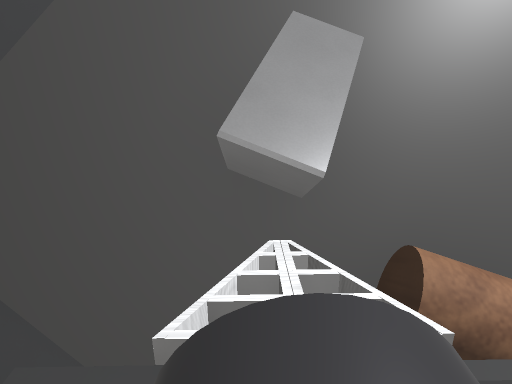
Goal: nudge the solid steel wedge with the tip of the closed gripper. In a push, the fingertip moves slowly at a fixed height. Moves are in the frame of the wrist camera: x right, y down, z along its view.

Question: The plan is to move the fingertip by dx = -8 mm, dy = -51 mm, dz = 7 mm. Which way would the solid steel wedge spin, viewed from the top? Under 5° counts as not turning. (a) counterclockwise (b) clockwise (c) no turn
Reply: b
